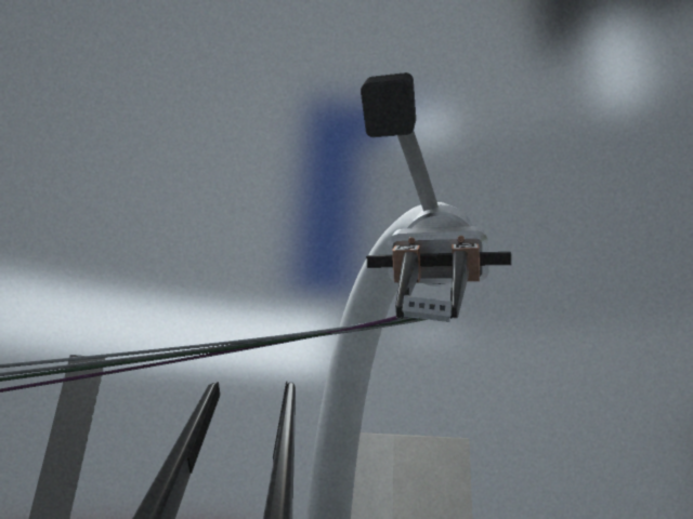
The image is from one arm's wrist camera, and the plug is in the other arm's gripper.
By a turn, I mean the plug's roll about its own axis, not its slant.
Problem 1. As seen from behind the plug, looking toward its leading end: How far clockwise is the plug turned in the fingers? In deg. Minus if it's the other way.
-7
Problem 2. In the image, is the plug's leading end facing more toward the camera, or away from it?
Toward
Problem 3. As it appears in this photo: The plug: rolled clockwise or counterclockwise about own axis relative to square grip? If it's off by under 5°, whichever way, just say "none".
Clockwise
